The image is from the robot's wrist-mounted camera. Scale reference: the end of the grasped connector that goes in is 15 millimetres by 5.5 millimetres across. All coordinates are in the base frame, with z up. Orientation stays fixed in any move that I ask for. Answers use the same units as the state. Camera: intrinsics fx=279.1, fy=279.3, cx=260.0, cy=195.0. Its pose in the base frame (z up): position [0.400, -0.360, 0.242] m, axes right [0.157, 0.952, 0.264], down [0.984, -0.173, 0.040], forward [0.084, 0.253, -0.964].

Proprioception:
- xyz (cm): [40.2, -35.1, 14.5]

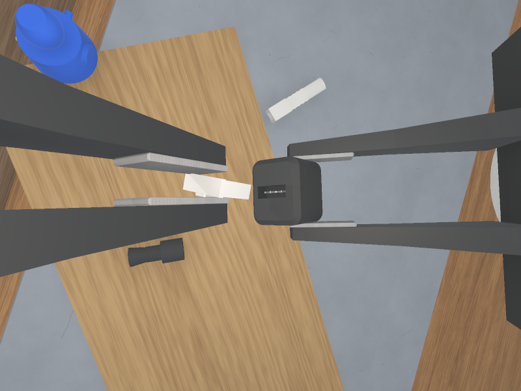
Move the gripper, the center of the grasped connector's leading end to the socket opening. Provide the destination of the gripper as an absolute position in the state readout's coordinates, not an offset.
[40.7, -33.1, 12.7]
